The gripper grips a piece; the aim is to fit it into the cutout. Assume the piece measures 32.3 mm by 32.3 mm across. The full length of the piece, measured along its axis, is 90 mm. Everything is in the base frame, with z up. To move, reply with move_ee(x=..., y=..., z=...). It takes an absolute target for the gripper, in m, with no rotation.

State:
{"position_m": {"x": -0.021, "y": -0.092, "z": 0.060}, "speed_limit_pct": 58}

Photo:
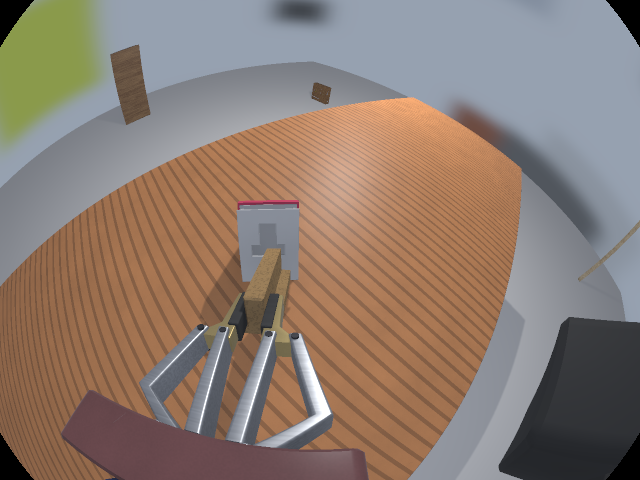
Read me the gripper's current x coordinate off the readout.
-0.021

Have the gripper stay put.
move_ee(x=-0.021, y=-0.092, z=0.060)
